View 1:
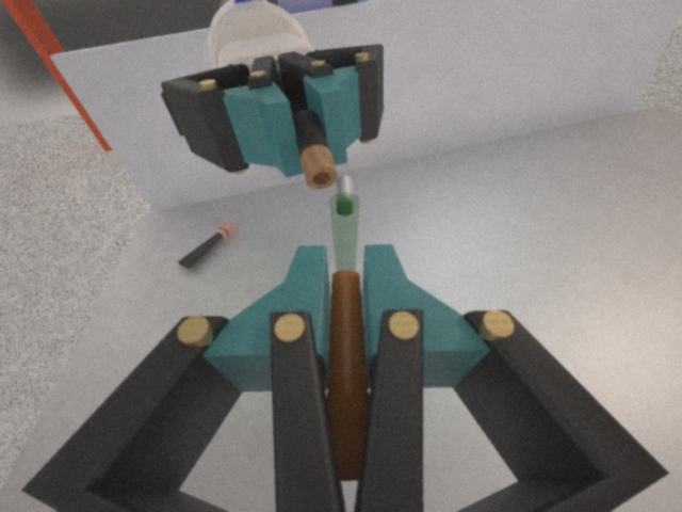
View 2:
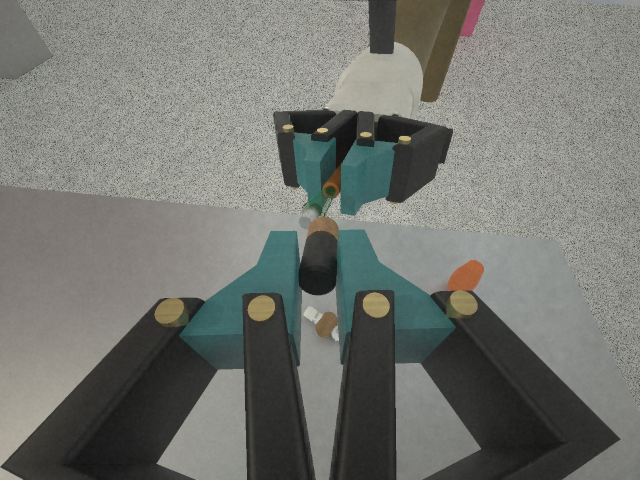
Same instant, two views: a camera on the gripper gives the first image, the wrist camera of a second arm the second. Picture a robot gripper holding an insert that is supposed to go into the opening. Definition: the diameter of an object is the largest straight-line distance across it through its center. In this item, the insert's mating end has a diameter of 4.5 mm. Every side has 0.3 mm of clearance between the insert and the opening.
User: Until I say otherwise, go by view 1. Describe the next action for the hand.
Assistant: Swing the insert's tail end 13 degrees right, pivoting on its tip. Move the insert 5.8 mm left. Then push it straight in.
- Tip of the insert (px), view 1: (344,180)
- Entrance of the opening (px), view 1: (321,178)
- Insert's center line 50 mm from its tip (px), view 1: (347,375)
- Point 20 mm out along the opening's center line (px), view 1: (338,239)
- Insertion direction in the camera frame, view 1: [-0.25, -0.87, 0.43]
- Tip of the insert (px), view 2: (305,223)
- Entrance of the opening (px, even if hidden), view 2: (323,230)
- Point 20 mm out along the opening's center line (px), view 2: (327,201)
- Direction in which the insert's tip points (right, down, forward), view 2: [-0.28, 0.49, -0.83]
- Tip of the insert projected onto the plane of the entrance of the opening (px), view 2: (304,227)
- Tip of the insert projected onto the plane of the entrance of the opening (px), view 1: (342,173)
